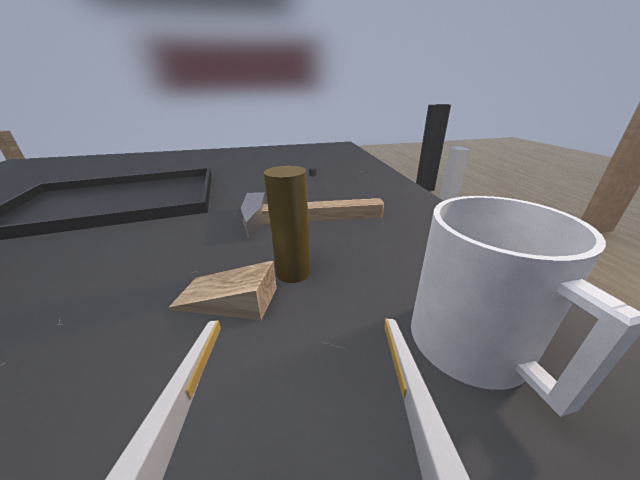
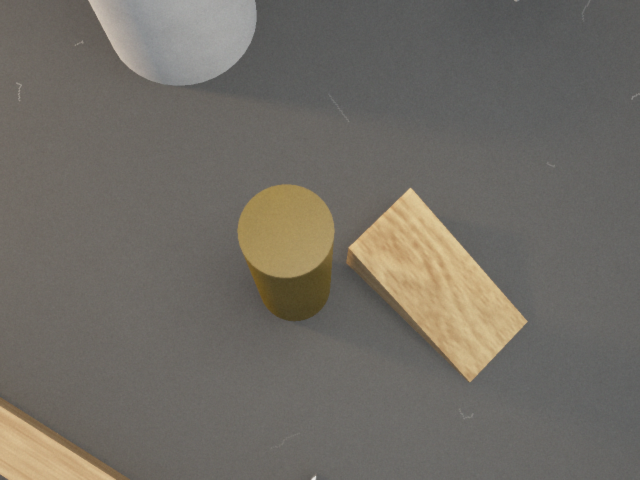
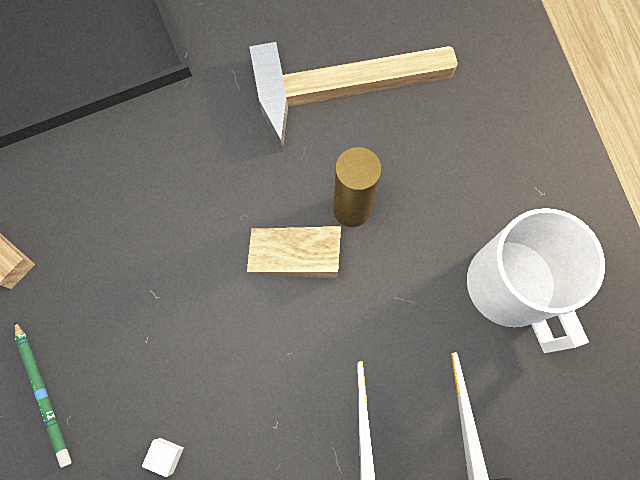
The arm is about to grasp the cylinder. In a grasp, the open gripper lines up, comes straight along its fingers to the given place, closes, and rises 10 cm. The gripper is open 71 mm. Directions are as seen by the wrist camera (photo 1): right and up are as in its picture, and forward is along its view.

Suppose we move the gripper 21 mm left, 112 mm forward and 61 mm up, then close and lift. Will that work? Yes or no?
No

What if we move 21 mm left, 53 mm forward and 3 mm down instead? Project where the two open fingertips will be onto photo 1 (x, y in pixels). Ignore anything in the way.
(218, 301) and (331, 300)

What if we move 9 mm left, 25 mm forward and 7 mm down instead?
(220, 323) and (357, 322)

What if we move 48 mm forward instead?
(248, 299) and (365, 298)

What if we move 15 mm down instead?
(219, 359) and (384, 358)

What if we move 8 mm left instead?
(201, 324) and (366, 322)

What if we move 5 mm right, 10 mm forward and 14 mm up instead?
(238, 287) and (391, 285)

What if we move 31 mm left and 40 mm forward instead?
(191, 302) and (313, 301)

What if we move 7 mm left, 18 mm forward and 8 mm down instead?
(219, 328) and (362, 327)
